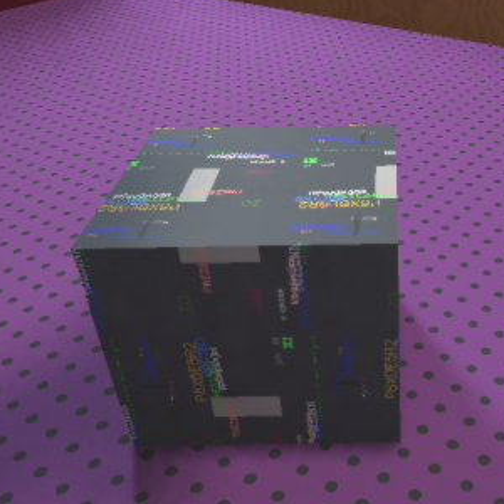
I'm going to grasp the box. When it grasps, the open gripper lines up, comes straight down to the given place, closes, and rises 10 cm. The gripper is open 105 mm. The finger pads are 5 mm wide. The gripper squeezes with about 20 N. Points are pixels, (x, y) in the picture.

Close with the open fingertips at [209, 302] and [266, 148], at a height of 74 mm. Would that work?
Yes.
